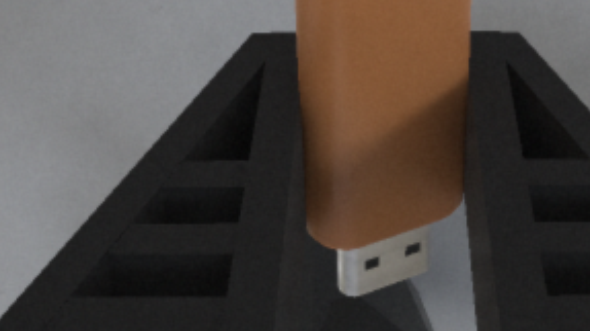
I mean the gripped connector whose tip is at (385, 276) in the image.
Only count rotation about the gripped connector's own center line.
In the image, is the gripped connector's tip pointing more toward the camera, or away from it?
Away
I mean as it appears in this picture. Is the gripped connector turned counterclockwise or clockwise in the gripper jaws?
Counterclockwise
